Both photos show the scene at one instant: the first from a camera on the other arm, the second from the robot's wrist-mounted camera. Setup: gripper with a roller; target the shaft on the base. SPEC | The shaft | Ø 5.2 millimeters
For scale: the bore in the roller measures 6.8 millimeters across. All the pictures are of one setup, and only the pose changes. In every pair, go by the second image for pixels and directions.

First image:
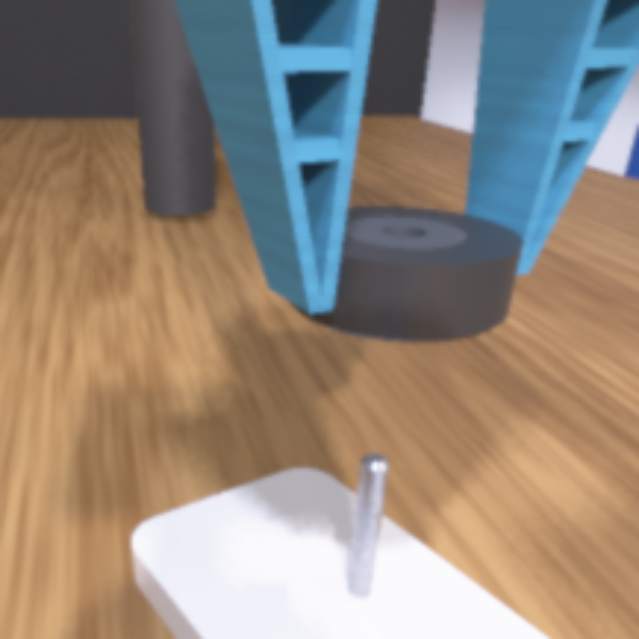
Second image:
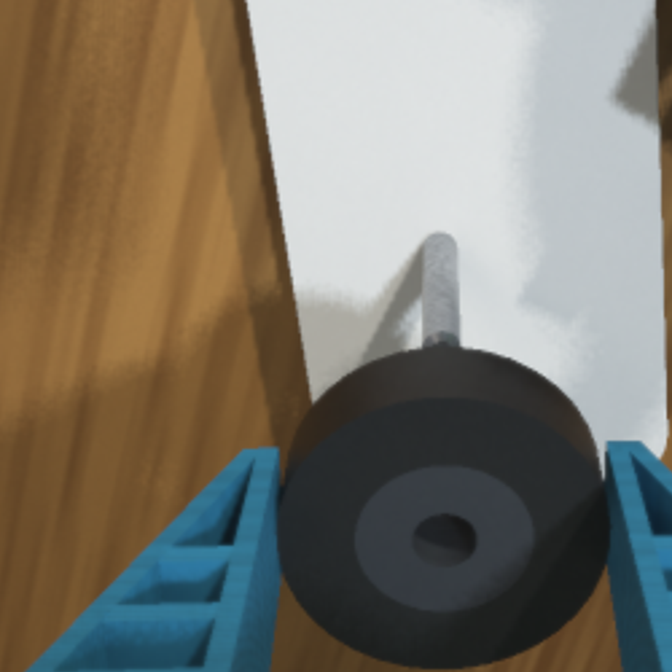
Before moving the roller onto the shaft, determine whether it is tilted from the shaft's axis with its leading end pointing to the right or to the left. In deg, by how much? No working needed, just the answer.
0°
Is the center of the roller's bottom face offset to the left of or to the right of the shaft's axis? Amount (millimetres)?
0.0 mm
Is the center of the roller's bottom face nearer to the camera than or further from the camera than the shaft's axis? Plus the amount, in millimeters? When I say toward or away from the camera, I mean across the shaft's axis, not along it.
0.0 mm
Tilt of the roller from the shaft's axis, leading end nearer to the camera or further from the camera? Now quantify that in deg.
0°
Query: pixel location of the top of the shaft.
[441, 352]
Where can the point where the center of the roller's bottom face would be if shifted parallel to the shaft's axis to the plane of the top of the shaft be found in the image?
[441, 352]

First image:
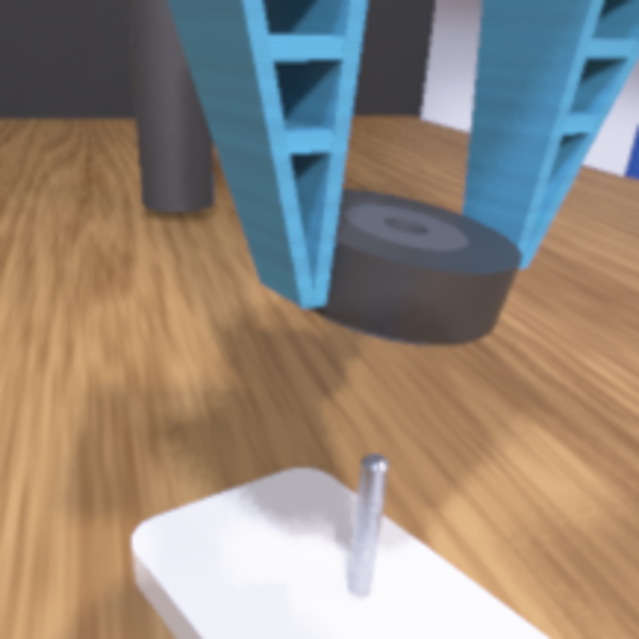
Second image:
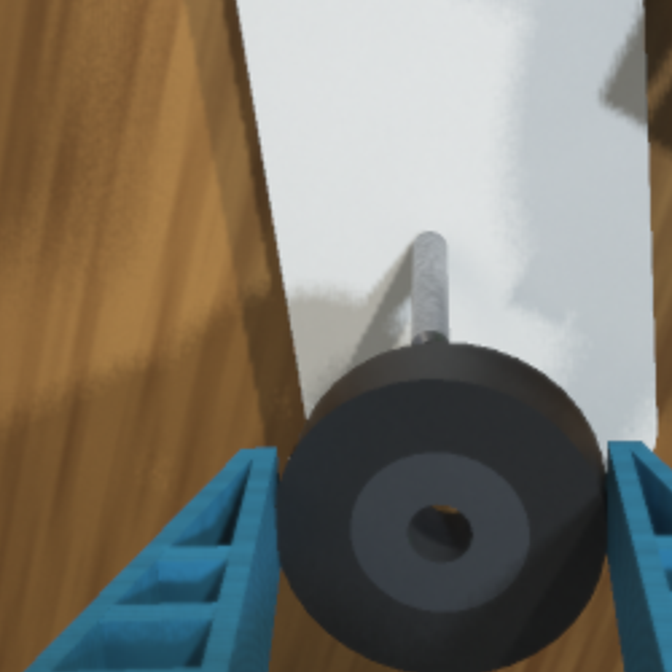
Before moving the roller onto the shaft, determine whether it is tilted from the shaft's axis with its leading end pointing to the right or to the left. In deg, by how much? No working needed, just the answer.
6° right
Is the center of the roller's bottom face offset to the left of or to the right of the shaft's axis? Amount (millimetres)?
2.2 mm right
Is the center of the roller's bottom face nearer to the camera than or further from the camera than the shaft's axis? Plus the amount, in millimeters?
0.1 mm nearer
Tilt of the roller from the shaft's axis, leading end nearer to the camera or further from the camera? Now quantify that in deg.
8° further
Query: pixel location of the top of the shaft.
[430, 351]
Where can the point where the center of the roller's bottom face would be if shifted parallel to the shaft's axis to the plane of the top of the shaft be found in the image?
[447, 350]

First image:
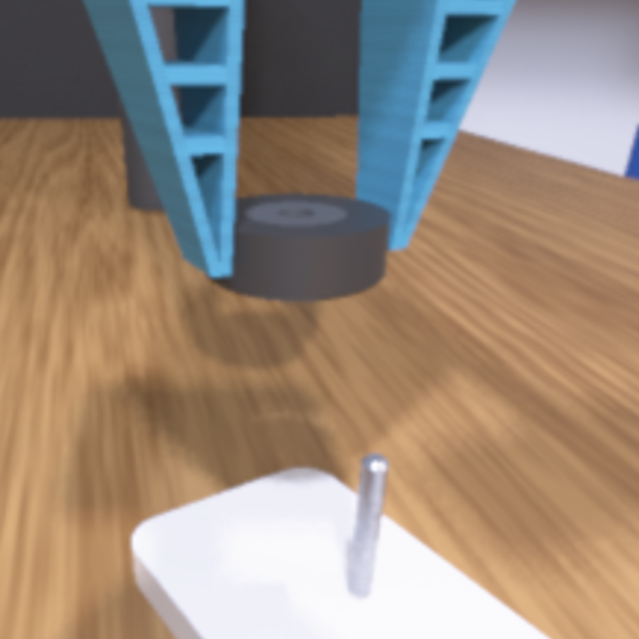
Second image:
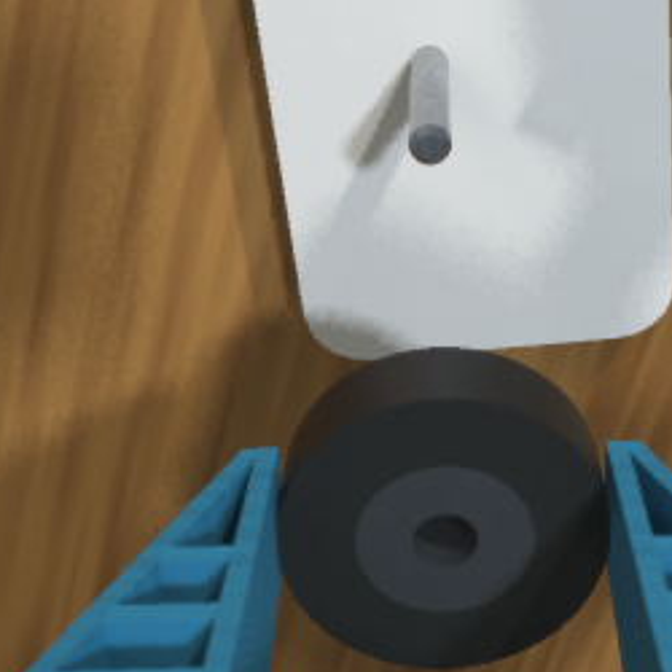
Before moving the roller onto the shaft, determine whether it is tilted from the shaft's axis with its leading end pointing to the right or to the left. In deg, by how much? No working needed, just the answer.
1° left
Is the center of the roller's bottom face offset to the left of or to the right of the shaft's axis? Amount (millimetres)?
1.2 mm right
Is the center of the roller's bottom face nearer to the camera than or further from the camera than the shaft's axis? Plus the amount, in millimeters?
29.1 mm further
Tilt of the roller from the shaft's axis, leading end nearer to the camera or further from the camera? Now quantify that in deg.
1° nearer
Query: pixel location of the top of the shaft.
[429, 147]
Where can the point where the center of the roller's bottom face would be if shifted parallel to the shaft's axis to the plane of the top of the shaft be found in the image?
[441, 363]

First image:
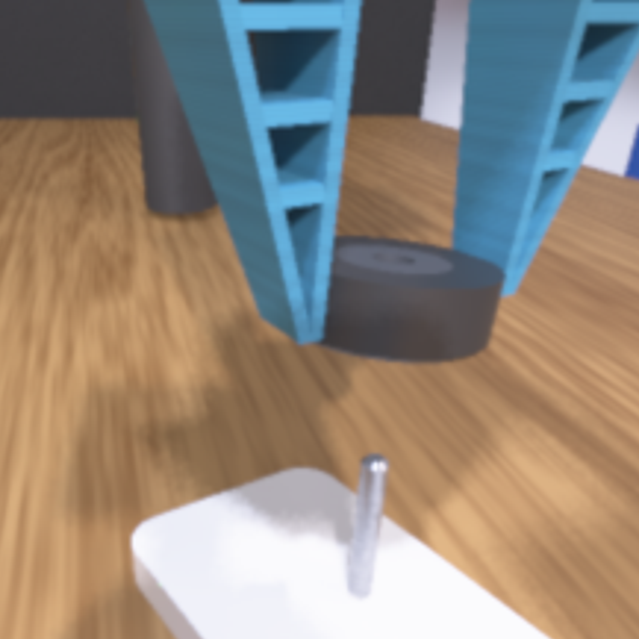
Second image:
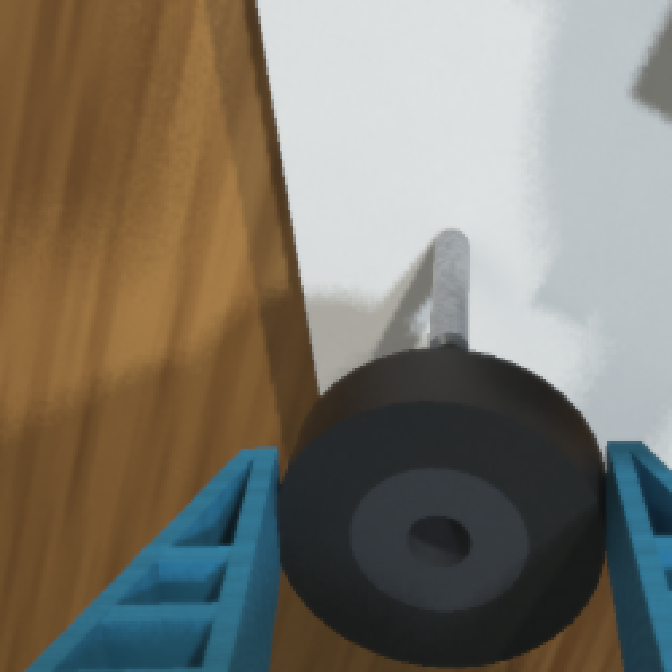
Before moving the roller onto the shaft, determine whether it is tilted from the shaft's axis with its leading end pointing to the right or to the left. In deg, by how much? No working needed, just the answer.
5° right
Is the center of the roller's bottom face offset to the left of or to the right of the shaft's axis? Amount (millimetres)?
0.5 mm right
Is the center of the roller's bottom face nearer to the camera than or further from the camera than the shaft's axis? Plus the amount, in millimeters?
2.1 mm further
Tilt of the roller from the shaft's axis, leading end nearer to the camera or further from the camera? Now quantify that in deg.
1° nearer
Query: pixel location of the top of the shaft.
[448, 353]
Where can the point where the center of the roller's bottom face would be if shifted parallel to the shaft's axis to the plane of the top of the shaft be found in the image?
[452, 368]
